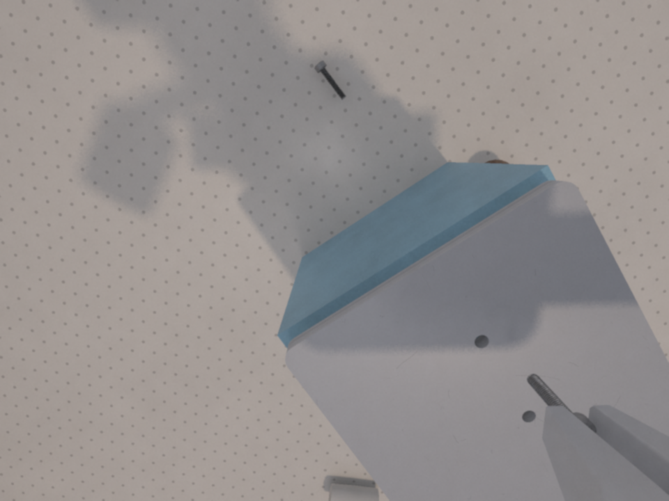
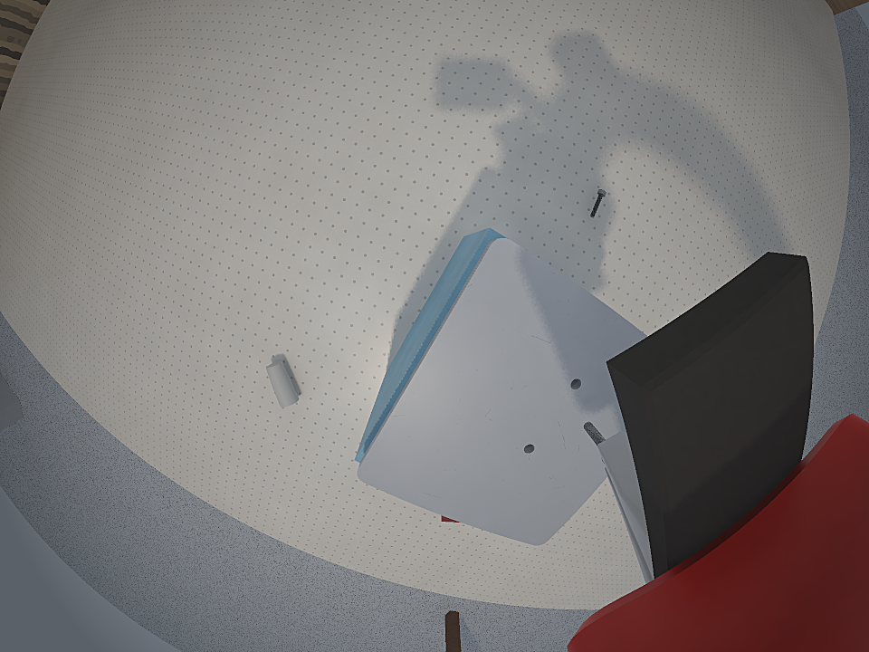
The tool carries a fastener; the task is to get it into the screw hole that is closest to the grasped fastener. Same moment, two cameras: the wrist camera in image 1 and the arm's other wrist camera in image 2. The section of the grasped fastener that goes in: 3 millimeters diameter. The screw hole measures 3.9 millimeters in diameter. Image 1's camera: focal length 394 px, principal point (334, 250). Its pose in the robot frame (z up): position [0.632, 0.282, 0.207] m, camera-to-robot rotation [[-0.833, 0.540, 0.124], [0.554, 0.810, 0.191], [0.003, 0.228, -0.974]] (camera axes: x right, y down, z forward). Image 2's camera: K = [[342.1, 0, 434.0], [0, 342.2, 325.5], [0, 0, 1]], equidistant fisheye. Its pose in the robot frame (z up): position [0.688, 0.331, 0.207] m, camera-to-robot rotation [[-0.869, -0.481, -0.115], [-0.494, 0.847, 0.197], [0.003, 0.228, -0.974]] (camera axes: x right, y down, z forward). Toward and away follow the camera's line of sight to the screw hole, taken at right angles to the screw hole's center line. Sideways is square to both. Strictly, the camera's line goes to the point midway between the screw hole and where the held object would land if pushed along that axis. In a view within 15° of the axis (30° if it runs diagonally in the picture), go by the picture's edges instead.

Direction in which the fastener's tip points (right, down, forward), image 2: [0.00, -0.23, 0.97]
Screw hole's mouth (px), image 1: (481, 341)
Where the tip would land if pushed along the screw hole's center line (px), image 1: (510, 353)
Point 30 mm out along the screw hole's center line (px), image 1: (537, 410)
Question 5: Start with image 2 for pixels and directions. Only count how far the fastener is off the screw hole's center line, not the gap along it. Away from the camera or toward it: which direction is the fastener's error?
Away from the camera.
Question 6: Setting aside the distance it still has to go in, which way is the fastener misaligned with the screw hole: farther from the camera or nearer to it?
Farther
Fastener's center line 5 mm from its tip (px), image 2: (593, 433)
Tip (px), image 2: (587, 425)
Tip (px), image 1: (532, 378)
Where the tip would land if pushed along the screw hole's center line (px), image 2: (573, 407)
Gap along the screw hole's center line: 12.6 mm
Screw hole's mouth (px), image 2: (575, 384)
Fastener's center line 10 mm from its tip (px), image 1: (555, 403)
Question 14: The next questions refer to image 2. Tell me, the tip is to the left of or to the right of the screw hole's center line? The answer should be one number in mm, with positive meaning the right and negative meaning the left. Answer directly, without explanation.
-6.0
